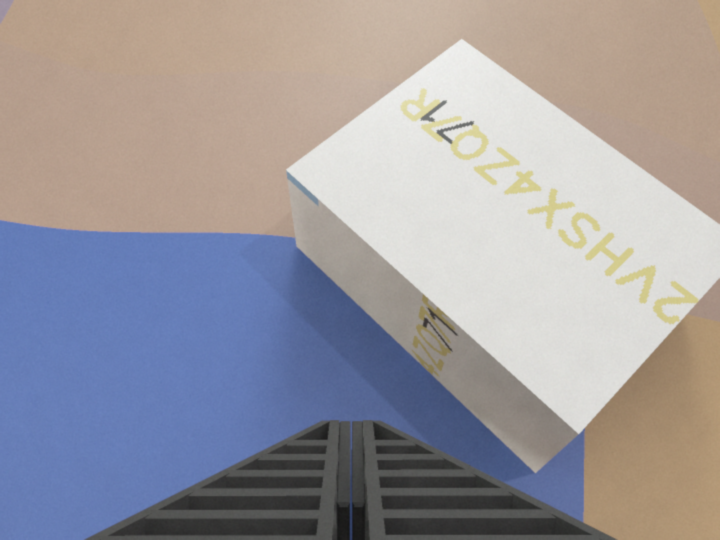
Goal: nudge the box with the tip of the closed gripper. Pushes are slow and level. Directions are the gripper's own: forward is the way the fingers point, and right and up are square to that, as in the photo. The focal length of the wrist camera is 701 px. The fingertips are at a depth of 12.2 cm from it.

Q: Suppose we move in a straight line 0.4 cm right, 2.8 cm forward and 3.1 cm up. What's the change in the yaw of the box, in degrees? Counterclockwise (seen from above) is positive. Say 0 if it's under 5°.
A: -19
